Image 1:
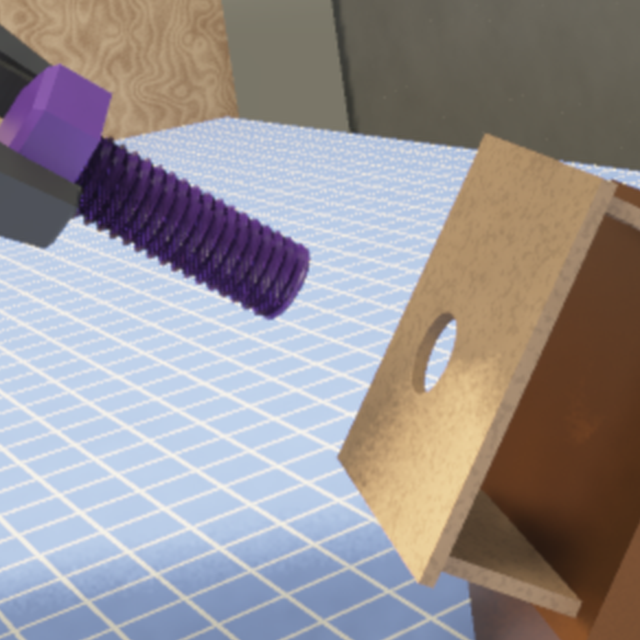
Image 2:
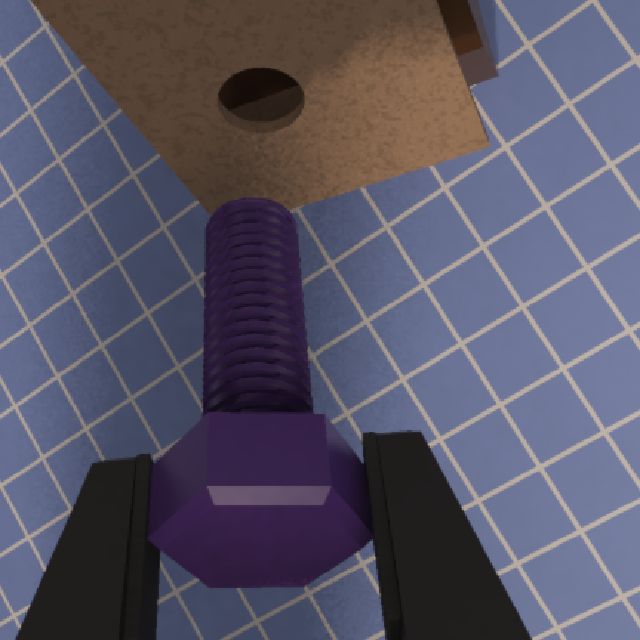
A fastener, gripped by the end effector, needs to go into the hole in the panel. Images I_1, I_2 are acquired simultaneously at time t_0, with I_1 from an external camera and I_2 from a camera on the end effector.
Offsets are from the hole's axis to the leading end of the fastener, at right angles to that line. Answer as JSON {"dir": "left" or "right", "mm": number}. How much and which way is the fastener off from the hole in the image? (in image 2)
{"dir": "left", "mm": 2}
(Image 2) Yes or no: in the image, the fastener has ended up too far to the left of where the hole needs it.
Yes
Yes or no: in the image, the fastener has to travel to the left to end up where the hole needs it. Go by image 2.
No
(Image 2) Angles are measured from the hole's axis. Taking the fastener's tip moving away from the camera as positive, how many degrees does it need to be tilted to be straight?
-8°
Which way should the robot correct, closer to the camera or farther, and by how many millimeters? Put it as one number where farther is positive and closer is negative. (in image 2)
+1 mm
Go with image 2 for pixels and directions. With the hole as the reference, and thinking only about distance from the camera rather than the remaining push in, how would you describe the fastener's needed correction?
Further from the camera
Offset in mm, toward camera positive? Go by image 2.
1 mm
